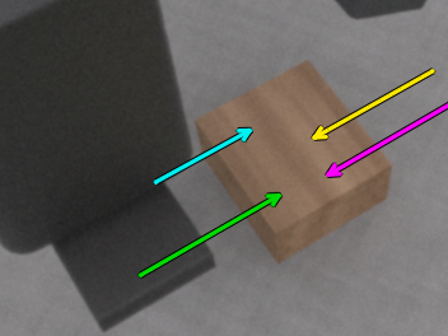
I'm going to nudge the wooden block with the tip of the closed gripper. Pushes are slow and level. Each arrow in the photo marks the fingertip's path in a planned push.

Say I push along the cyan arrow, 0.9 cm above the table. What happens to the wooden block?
It slides, and turns clockwise by about 15° (seen from above).
